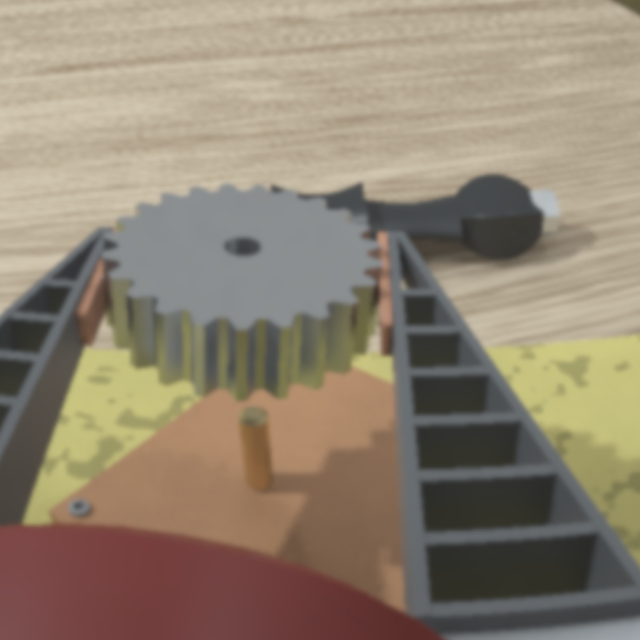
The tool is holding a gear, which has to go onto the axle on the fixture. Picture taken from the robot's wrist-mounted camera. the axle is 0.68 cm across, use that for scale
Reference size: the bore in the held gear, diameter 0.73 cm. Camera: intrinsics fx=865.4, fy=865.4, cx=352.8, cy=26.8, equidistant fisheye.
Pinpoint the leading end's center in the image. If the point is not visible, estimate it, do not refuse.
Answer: [241, 314]

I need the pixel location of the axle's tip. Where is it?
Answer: [252, 412]

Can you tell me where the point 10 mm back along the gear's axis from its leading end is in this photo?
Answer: [242, 272]

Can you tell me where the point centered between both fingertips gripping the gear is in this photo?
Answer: [249, 247]

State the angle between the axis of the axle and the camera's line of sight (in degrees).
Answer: 46.2

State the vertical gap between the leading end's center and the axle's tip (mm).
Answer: 30

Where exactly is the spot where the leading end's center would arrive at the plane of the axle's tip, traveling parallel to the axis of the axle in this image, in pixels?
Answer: [250, 421]

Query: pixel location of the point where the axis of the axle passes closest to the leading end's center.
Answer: [243, 305]

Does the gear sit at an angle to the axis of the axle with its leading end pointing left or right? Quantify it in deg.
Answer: 4.8° left

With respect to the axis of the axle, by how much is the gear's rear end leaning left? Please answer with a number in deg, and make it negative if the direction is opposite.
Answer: -4.8

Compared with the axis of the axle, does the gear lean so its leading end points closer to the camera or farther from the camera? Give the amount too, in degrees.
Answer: 1.7° closer

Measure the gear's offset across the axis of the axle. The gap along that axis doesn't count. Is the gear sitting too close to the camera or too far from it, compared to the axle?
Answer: Too close

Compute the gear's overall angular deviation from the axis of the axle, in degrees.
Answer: 5.1
